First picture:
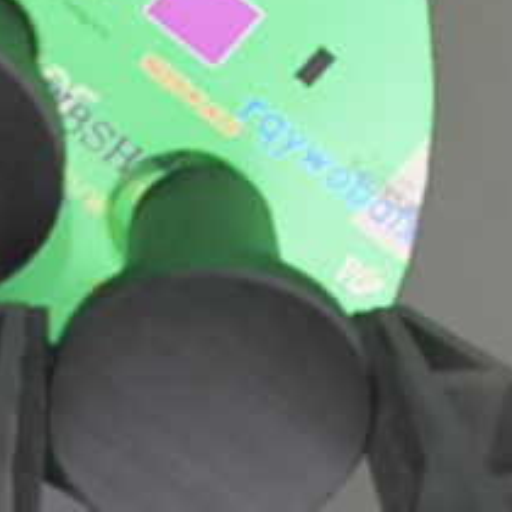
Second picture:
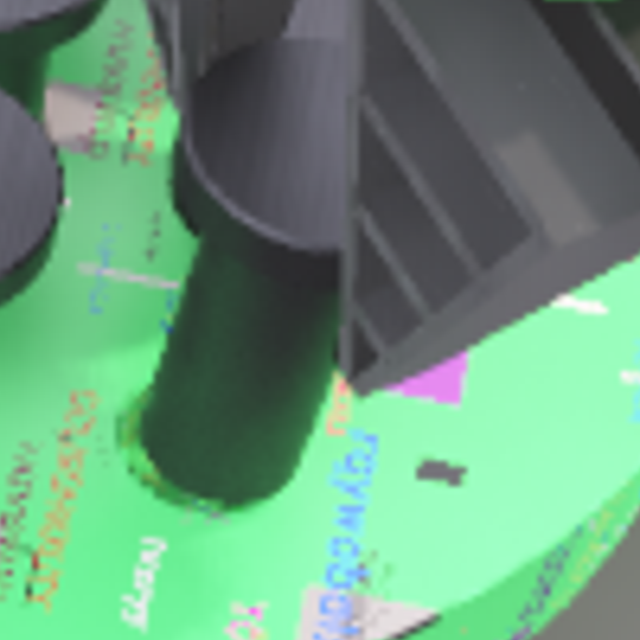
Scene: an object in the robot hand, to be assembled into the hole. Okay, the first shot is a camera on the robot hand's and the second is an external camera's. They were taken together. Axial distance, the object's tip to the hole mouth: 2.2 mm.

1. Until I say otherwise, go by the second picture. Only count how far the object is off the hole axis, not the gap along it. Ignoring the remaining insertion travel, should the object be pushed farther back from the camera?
Yes.
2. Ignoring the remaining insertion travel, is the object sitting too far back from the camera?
No.
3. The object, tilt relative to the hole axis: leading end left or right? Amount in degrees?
Left, 3°
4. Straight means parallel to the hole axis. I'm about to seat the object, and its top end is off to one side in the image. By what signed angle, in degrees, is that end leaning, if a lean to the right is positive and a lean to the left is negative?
3°
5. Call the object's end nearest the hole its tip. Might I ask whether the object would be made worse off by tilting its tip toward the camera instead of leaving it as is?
Yes
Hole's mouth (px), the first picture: [182, 222]
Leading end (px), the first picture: [201, 233]
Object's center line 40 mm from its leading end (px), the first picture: [209, 418]
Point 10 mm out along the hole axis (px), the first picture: [186, 266]
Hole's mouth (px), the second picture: [208, 435]
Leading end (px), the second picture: [220, 439]
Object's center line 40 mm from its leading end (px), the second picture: [329, 143]
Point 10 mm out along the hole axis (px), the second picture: [225, 375]
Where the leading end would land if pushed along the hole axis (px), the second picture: [216, 451]
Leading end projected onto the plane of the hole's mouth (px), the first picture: [200, 224]
